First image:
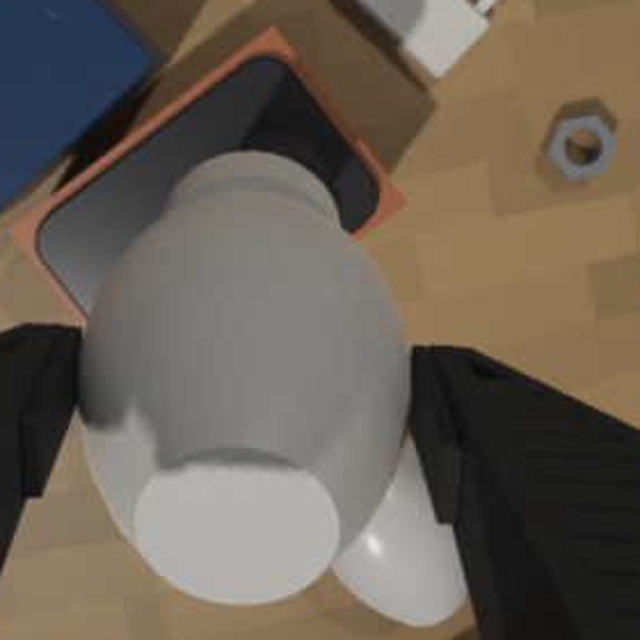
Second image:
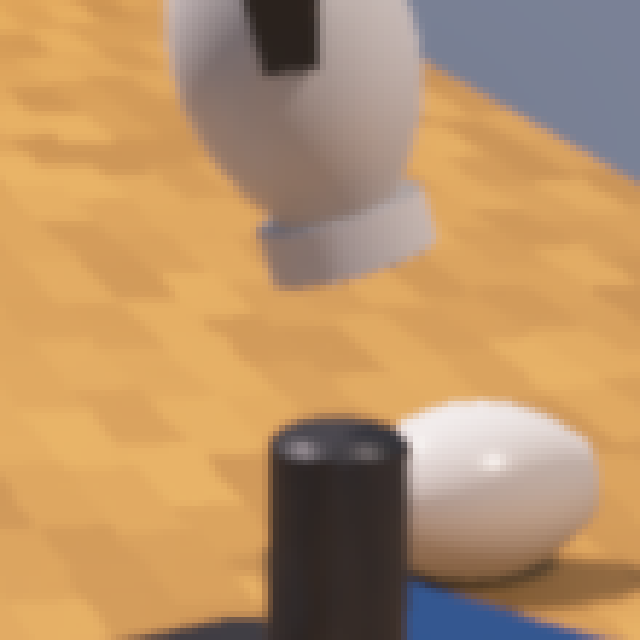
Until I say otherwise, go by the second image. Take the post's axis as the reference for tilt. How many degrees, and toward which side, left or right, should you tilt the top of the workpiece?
17 degrees, right
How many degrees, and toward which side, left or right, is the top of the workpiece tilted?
17 degrees, left
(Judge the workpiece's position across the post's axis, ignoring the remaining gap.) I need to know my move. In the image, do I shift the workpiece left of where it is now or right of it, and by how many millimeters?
Left of it, 1.9 mm
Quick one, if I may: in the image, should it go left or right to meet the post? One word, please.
left
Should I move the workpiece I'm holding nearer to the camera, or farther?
I should move it nearer.
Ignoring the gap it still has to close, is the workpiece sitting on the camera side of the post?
No
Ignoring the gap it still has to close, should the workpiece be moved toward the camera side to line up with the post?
Yes
